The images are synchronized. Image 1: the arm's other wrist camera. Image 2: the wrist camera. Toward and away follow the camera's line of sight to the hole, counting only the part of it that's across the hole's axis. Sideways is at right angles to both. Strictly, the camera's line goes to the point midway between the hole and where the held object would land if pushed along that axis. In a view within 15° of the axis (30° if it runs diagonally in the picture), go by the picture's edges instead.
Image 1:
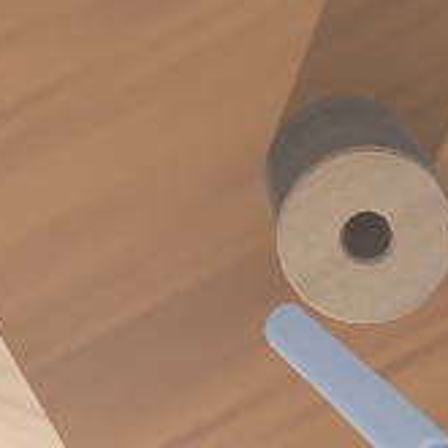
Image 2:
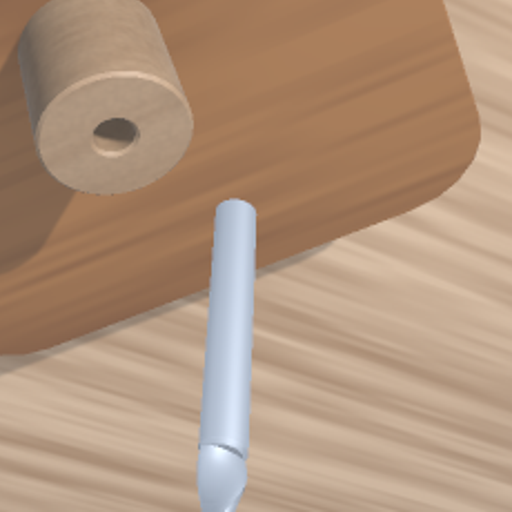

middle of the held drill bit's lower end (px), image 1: [284, 325]
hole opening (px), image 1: [368, 236]
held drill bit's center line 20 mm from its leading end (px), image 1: [401, 432]
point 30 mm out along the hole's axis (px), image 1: [435, 410]
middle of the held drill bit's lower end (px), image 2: [236, 210]
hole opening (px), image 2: [114, 137]
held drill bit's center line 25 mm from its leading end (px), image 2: [222, 456]
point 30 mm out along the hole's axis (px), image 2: [185, 381]
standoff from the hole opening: 12.9 mm
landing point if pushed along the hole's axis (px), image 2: [200, 121]
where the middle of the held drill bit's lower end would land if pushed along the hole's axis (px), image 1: [271, 259]
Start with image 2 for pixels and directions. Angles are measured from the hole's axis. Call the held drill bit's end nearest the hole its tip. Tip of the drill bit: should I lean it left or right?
Left.
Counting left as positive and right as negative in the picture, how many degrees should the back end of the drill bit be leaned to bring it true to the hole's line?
-17.9°
